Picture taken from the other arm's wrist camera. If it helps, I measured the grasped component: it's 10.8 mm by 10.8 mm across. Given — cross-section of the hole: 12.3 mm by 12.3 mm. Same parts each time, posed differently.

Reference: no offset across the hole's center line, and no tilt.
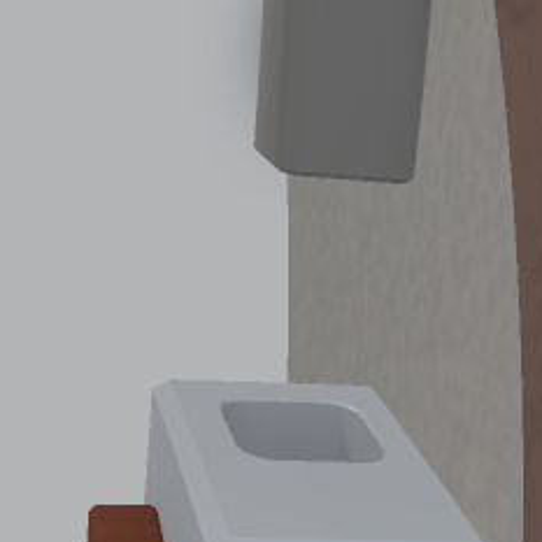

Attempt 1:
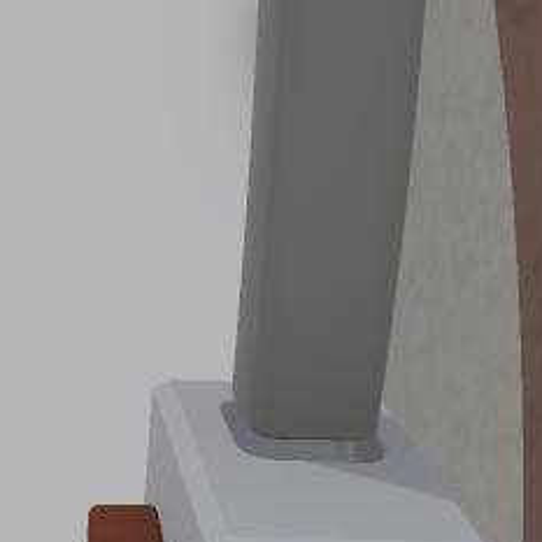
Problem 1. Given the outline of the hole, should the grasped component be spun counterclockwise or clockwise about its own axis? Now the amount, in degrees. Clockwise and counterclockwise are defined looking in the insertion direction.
0°
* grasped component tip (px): (302,414)
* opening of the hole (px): (302,428)

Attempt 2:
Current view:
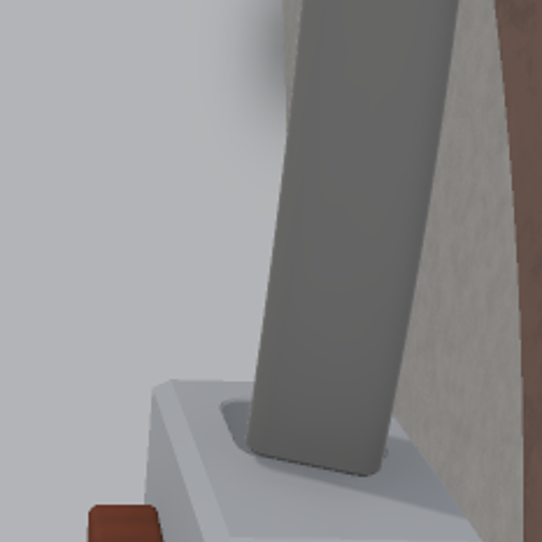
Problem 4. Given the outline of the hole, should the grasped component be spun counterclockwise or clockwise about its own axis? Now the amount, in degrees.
19° counterclockwise
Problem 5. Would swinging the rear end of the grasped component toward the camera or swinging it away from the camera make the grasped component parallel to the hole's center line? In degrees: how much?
1° toward
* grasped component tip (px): (316,442)
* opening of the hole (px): (302,428)

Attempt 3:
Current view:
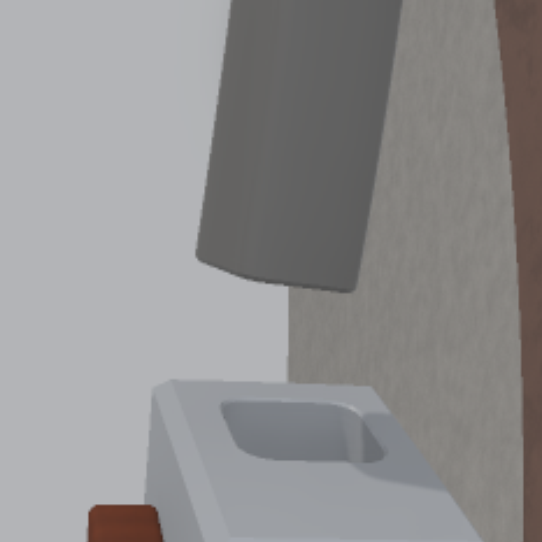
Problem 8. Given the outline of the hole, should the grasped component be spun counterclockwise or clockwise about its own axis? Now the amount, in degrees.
15° clockwise
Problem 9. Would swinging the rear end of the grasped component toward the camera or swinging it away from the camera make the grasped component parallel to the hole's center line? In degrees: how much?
10° toward
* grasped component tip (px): (274,276)
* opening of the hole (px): (302,428)

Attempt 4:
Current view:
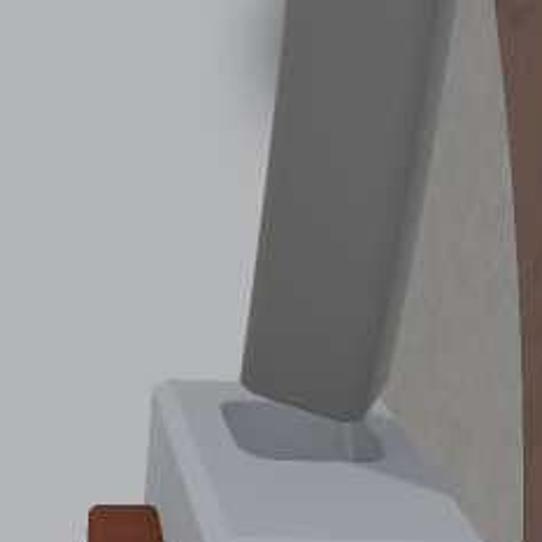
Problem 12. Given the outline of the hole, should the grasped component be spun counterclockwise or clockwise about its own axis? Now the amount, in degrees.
32° counterclockwise
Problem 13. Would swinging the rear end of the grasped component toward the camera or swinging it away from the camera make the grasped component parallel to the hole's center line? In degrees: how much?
7° away
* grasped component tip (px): (315,382)
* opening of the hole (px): (302,428)

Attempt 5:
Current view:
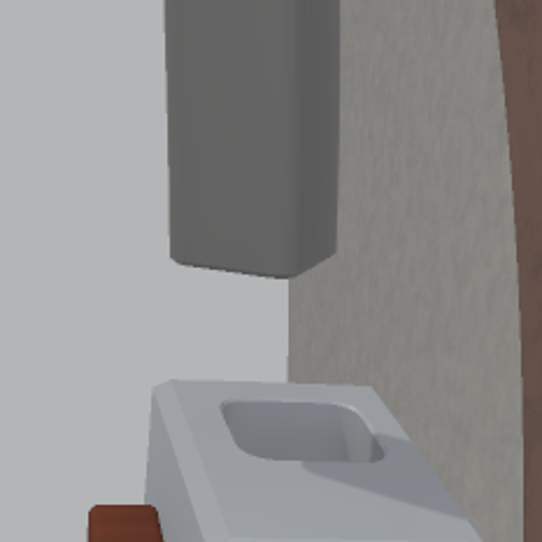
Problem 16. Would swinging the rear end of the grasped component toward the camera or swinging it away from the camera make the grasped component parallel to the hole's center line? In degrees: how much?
1° toward
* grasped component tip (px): (254,257)
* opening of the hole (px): (302,428)
